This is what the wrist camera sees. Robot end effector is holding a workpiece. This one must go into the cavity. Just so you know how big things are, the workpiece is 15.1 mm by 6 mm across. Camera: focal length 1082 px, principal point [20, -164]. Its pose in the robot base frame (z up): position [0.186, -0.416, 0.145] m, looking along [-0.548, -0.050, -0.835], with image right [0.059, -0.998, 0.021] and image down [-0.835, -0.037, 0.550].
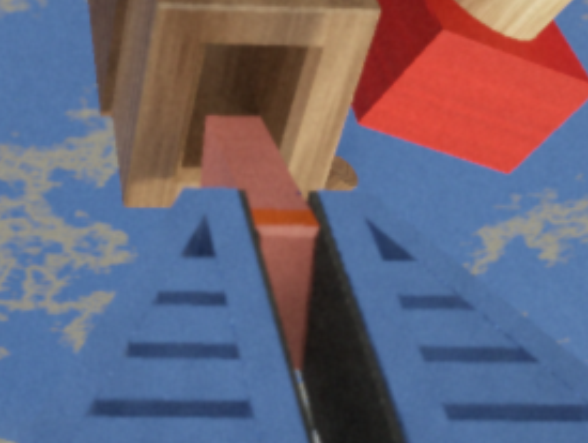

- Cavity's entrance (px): [243, 117]
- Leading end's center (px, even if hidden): [225, 175]
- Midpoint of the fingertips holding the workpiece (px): [263, 247]
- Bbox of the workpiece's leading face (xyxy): [199, 118, 252, 231]
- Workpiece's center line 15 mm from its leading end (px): [260, 256]
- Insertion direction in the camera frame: [-0.02, -0.55, 0.84]
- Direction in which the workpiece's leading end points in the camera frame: [-0.04, -0.22, 0.97]
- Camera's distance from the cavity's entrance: 12.9 cm
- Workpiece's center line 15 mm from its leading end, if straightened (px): [252, 297]
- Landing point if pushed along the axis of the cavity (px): [218, 139]
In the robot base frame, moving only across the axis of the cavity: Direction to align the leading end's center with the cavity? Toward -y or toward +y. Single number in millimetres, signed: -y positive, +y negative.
2.4
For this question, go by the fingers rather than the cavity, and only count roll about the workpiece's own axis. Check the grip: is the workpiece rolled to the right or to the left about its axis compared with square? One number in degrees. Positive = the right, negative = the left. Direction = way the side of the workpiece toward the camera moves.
0
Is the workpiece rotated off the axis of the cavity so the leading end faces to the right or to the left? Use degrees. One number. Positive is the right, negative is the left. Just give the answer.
-6
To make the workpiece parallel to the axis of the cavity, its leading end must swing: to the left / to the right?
Right
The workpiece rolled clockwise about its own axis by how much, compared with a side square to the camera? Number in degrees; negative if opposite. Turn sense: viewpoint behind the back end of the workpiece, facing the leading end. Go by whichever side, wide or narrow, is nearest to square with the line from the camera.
26
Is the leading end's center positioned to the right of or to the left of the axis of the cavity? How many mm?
3.5 mm left
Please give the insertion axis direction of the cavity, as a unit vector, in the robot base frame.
[0.00, 0.00, -1.00]
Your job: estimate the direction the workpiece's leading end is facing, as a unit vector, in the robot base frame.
[-0.35, 0.00, -0.94]
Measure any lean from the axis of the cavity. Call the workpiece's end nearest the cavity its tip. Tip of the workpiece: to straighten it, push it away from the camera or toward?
Toward
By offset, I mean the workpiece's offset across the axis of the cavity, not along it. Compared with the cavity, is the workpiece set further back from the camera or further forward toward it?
Further back
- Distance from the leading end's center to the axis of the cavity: 4.5 mm
